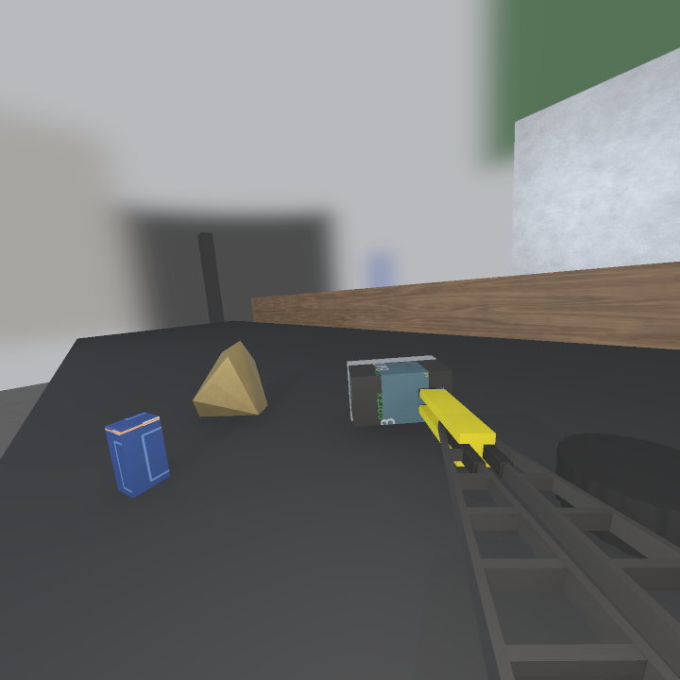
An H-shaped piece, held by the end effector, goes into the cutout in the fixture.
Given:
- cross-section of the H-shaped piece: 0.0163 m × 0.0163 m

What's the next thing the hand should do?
Turn the H-shaped piece 4.9 degrees counterclockwise, as seen from its rear end. Then push it straight in.
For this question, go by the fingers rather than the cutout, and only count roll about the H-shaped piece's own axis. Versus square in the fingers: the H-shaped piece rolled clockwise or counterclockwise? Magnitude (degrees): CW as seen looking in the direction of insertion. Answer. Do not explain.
0.0 degrees
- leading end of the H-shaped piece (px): (431, 400)
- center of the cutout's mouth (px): (430, 400)
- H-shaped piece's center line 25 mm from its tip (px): (446, 416)
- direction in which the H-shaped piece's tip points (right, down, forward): [-0.02, -0.16, 0.99]
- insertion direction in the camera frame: [-0.01, -0.16, 0.99]
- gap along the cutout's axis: 1.5 mm
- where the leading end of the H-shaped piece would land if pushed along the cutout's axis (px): (430, 400)
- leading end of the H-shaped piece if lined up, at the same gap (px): (431, 401)
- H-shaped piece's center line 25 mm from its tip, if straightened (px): (446, 416)
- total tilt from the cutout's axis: 0.1 degrees
